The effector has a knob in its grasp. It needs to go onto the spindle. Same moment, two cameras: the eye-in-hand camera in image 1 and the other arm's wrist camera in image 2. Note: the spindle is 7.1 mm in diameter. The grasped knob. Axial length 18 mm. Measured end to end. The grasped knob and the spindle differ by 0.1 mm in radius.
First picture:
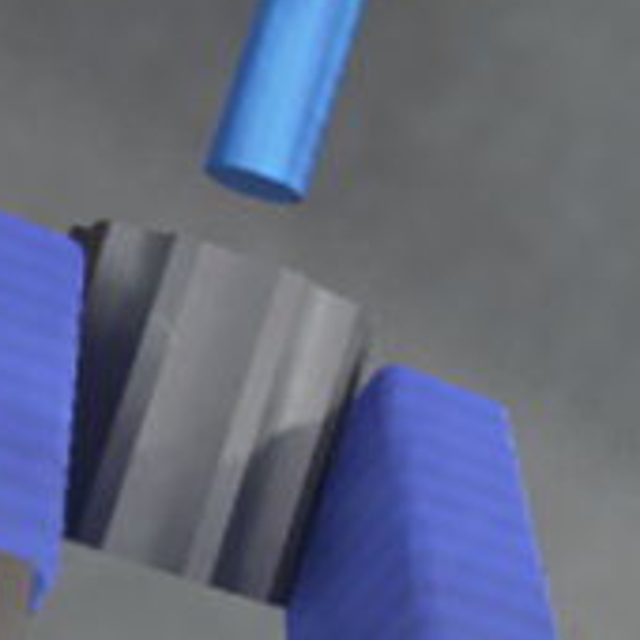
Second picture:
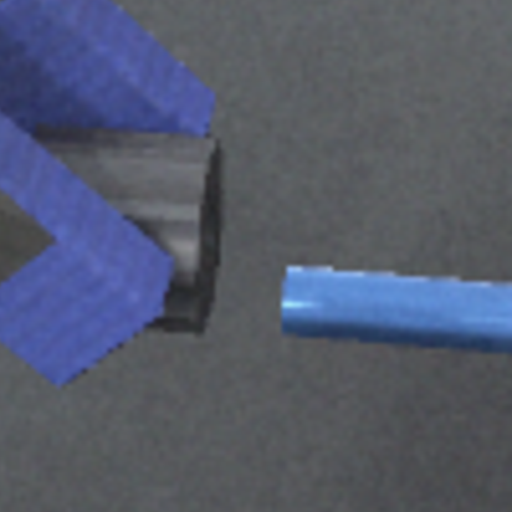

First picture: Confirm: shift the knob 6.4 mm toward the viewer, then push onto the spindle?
No. That move goes the wrong way. Shift the knob 6.4 mm away from the viewer. Then push it straight on.
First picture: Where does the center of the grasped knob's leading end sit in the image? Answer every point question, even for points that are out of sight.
(223, 279)
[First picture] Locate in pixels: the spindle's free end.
(253, 184)
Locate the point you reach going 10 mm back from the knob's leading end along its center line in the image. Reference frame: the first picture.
(174, 430)
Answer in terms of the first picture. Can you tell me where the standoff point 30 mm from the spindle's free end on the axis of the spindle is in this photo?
(115, 612)
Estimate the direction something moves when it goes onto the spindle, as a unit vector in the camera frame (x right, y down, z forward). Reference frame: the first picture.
[0.31, -0.94, 0.13]
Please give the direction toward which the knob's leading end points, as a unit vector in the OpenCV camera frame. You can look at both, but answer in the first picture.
[0.31, -0.94, 0.13]
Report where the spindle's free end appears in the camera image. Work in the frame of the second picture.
(285, 300)
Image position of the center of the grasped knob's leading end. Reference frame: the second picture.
(210, 236)
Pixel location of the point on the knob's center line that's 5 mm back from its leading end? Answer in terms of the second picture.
(161, 232)
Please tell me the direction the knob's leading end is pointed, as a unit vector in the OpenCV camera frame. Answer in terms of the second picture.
[1.00, 0.08, -0.05]
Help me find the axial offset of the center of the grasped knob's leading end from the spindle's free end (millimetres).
8.0
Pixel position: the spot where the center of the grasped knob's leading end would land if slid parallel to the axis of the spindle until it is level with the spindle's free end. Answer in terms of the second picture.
(288, 242)
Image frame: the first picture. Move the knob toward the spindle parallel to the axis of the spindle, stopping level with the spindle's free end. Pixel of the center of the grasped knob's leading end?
(261, 161)
